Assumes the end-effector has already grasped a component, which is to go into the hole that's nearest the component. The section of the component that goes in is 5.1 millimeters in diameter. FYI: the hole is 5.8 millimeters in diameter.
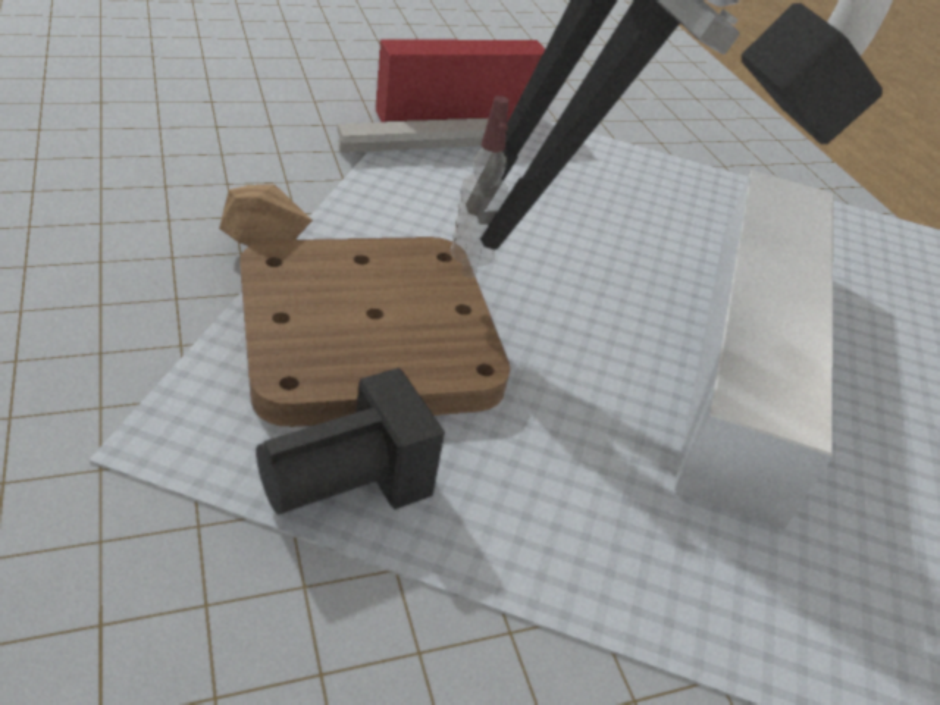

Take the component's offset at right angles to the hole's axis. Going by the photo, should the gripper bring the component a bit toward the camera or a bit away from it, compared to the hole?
A bit toward the camera, 6.5 mm.
